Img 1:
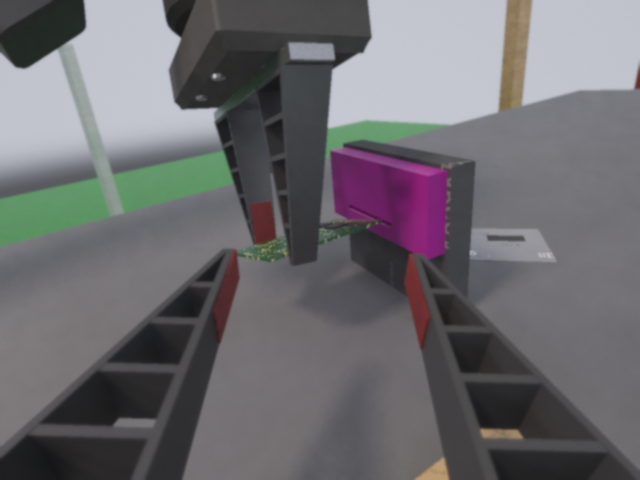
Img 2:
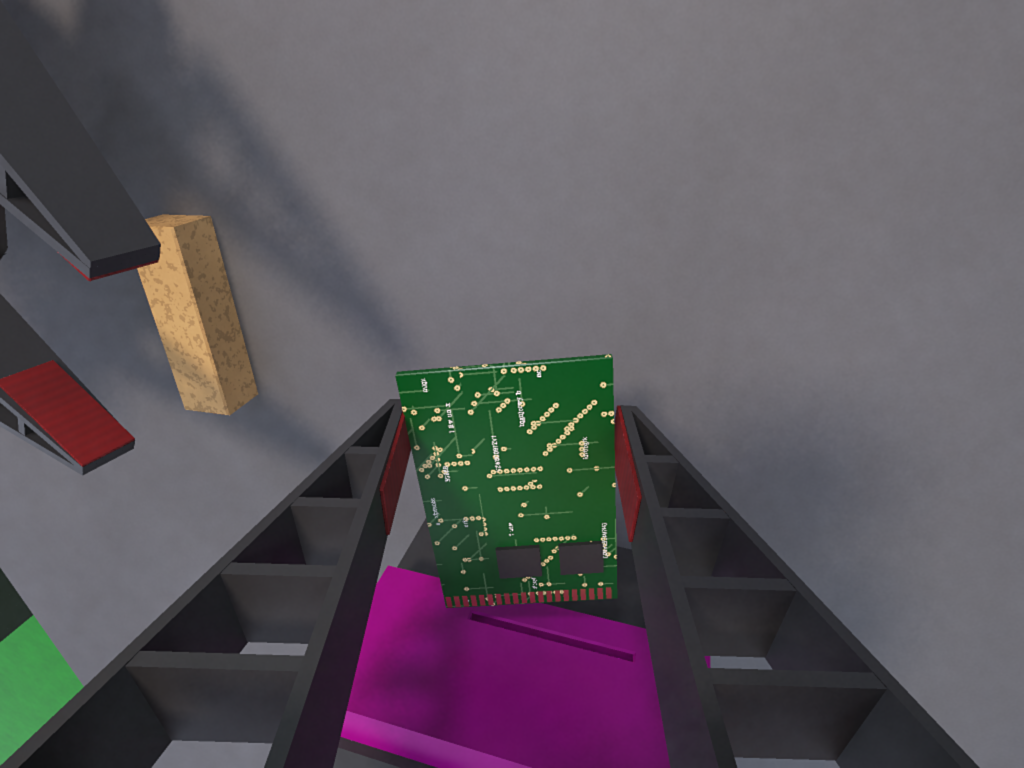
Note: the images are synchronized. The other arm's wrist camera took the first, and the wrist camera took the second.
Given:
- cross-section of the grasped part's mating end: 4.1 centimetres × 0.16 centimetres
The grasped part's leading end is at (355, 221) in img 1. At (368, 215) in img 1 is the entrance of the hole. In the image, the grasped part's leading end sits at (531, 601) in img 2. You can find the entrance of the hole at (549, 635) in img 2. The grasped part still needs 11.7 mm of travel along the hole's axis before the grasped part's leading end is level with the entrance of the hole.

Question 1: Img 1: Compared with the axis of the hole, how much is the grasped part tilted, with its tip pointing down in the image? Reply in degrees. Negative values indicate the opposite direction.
-2
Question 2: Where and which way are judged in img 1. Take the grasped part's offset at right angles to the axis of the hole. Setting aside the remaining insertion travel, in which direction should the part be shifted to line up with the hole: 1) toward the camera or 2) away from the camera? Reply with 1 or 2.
2
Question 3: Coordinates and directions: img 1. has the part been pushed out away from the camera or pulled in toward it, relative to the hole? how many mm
pulled in toward the camera, 5 mm
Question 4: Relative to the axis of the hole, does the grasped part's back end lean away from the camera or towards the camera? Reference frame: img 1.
Towards
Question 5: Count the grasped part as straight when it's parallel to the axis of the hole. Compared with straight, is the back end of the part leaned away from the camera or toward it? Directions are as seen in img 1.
Toward the camera
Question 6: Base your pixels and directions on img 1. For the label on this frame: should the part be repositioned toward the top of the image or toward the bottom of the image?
Top
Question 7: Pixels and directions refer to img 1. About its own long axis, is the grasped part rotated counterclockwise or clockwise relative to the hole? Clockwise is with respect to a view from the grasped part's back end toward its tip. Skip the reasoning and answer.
Counterclockwise
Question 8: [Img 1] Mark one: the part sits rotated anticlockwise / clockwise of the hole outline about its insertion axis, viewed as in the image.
anticlockwise
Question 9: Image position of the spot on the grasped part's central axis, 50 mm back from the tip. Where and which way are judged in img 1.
(275, 248)
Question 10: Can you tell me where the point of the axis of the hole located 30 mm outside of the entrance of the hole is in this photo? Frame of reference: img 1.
(321, 228)
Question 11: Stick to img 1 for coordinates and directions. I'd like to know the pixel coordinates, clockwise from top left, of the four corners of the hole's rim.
(348, 204), (390, 223), (391, 227), (348, 207)
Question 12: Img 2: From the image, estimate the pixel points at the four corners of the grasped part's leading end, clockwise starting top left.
(447, 603), (615, 593), (616, 599), (446, 608)
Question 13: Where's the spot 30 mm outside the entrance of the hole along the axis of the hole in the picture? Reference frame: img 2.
(560, 546)
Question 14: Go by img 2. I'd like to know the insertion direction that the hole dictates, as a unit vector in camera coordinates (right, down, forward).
[-0.04, 0.87, 0.48]
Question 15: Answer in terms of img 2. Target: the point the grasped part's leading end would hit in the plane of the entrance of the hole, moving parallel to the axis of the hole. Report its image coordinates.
(528, 633)
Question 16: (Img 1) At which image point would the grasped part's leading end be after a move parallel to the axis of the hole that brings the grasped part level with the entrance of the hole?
(373, 215)
